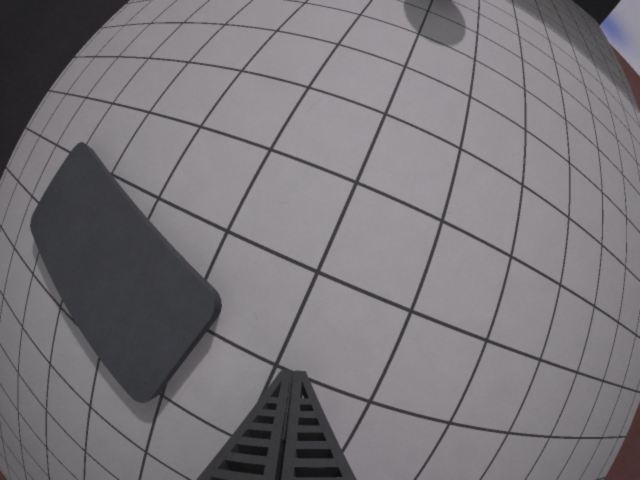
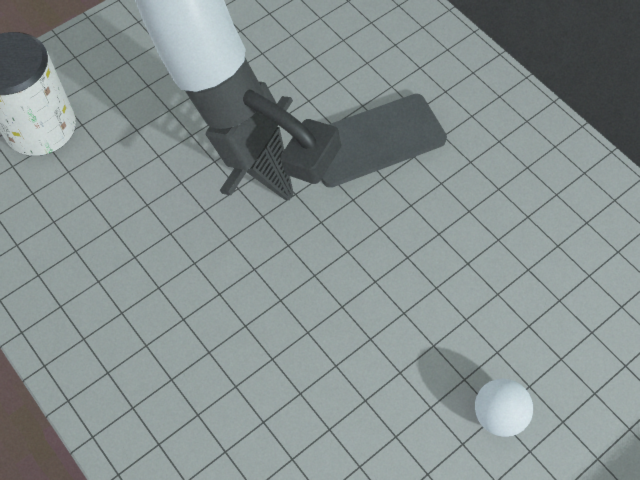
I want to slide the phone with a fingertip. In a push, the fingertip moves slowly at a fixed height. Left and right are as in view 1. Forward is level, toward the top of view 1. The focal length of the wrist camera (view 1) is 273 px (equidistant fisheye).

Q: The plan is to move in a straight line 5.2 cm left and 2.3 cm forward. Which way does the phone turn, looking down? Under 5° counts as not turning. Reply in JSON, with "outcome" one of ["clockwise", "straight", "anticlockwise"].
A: {"outcome": "straight"}

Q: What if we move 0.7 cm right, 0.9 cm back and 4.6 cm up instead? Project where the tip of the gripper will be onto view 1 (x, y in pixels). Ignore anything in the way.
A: (306, 467)
